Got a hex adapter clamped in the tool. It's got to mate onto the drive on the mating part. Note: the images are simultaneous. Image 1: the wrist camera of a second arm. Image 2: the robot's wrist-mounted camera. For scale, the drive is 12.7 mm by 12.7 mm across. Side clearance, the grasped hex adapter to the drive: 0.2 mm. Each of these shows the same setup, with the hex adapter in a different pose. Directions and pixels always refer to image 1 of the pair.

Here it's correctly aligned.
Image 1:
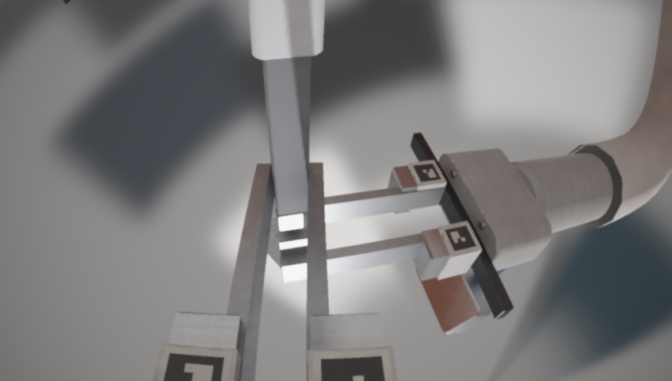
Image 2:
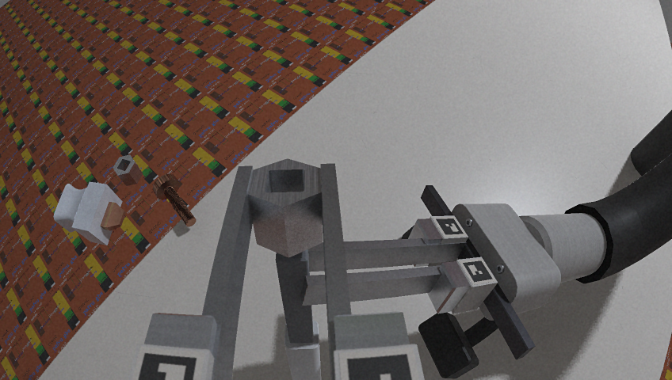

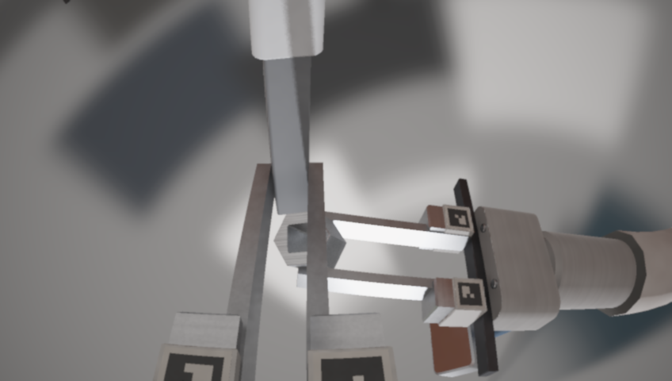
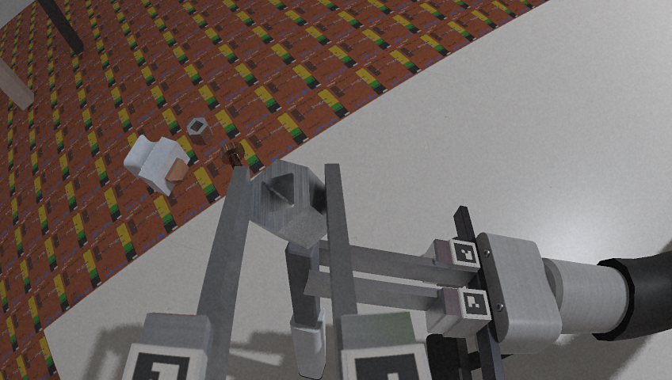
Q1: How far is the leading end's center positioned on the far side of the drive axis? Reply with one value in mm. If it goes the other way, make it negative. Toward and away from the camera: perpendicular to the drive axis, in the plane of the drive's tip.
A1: -3.3
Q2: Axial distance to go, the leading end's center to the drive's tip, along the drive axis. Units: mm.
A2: 20.9 mm

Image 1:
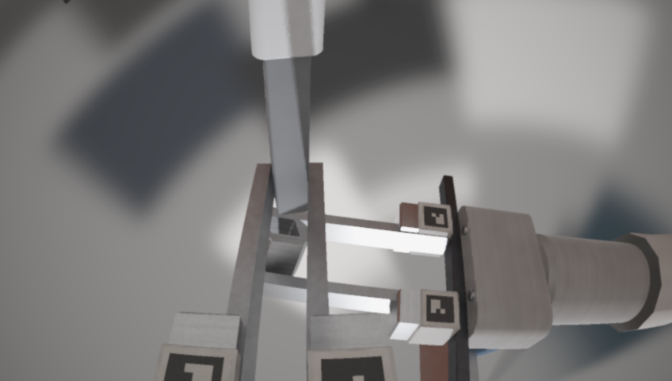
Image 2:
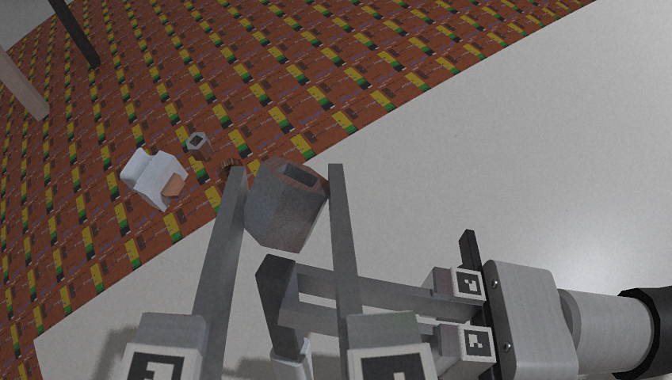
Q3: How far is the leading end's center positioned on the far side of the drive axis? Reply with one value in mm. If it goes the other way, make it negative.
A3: -0.1
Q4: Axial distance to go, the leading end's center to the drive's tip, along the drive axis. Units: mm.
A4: 15.6 mm

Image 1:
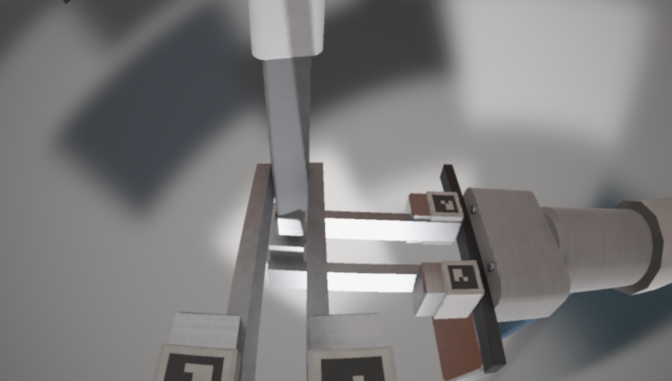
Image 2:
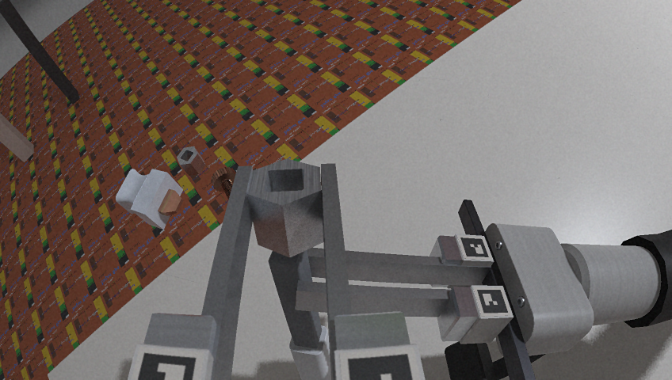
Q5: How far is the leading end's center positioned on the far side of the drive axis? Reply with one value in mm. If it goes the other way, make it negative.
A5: -3.0
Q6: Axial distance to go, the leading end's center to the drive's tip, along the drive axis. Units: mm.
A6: 9.5 mm

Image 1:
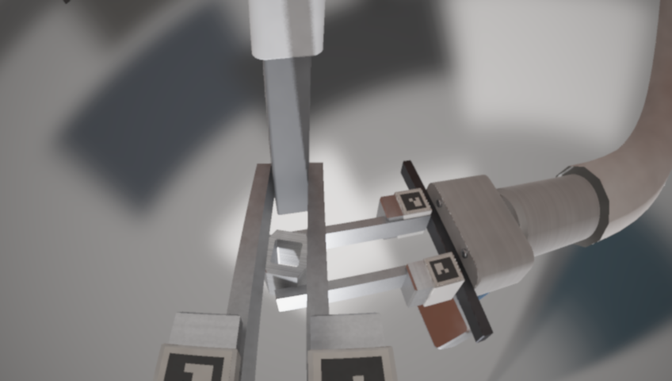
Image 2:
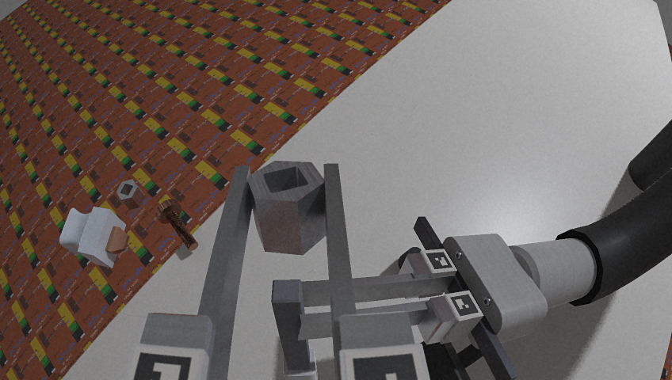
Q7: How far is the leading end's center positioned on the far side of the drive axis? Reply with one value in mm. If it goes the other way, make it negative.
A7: -5.0
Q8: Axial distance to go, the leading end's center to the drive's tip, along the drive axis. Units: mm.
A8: 30.0 mm

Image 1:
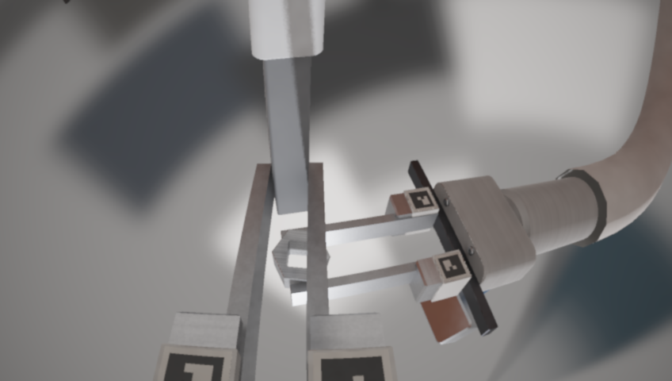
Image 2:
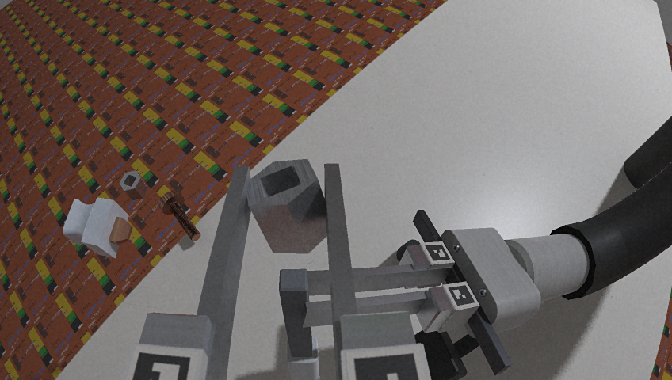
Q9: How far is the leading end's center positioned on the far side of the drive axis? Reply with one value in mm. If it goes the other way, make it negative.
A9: -4.6
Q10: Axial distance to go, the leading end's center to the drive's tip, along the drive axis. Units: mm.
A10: 33.0 mm
